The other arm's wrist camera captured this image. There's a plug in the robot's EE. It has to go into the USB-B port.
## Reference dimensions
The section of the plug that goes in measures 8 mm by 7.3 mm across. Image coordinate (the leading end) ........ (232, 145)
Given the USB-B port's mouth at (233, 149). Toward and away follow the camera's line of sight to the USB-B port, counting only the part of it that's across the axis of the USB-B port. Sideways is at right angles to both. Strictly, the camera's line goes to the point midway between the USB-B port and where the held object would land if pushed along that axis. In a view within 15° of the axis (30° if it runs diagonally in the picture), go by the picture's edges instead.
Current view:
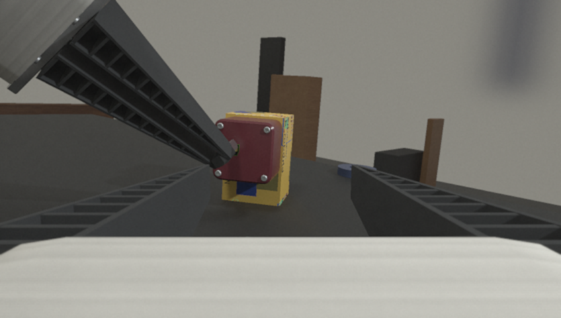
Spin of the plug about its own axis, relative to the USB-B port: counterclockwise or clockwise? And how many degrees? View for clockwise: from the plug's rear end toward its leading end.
38.3 degrees counterclockwise
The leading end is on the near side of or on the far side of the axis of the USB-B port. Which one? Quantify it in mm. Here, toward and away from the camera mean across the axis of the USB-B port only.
2 mm to the near side
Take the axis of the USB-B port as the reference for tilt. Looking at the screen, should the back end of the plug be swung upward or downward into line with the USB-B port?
upward
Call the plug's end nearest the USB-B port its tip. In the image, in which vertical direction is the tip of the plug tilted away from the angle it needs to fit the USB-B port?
Up
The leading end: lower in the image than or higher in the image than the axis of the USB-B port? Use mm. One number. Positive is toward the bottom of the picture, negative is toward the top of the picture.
-3
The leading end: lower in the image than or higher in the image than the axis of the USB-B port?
Higher
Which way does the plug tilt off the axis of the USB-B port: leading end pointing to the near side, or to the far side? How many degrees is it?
5.8 degrees to the near side
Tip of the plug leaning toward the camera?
Yes
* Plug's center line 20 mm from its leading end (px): (224, 154)
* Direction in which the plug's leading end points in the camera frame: [0.19, -0.37, 0.91]
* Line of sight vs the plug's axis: 26.6 degrees
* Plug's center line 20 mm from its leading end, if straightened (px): (224, 148)
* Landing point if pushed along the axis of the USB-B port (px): (233, 144)
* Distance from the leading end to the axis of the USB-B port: 4 mm
